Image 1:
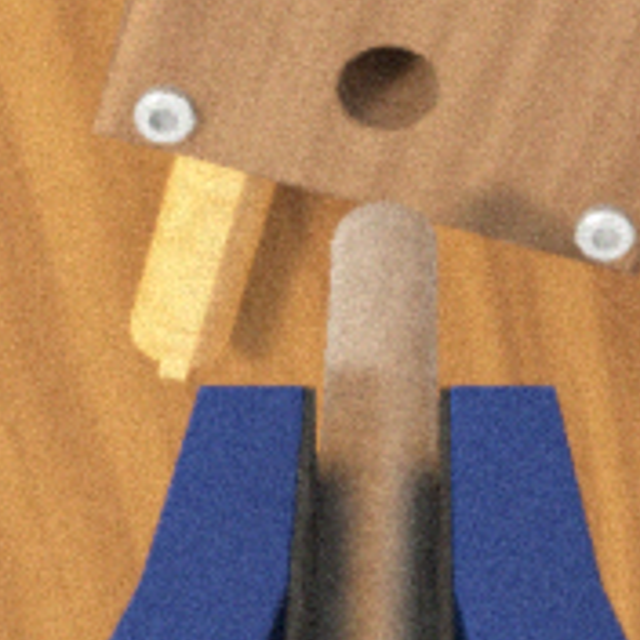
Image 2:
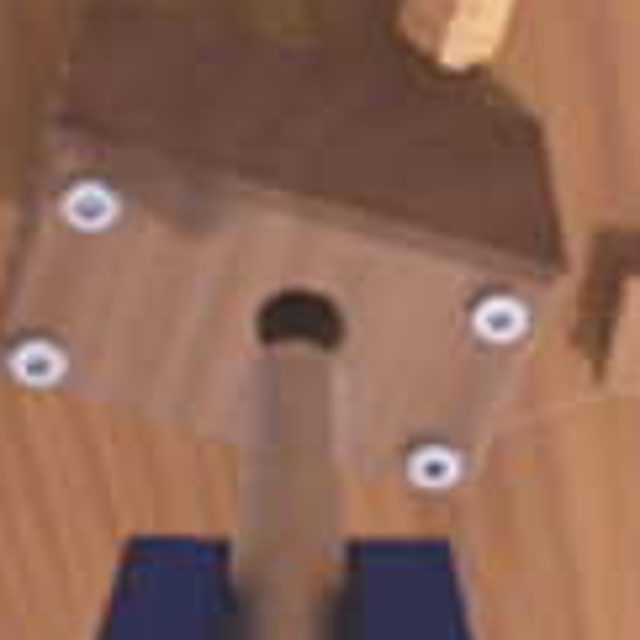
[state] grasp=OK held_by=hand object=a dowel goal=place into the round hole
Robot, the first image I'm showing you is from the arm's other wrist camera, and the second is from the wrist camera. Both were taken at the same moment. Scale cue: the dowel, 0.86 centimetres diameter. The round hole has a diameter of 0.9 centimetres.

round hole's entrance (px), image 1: (388,90)
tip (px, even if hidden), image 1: (385,237)
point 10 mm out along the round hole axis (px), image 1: (386,160)
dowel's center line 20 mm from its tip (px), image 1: (380,413)
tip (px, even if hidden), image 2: (295,373)
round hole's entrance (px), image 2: (298,327)
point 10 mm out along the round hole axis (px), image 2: (296,393)
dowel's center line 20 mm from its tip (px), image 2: (290,531)
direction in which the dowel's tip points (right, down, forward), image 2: [-0.01, -0.41, 0.91]
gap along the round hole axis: 13.5 mm
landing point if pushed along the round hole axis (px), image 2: (298,284)
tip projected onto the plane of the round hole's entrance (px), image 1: (388,138)
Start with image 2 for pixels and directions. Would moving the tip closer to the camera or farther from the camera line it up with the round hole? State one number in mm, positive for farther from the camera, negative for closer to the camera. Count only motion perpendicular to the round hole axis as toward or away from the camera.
5.1
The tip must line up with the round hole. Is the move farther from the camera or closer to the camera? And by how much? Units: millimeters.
5.1 mm farther
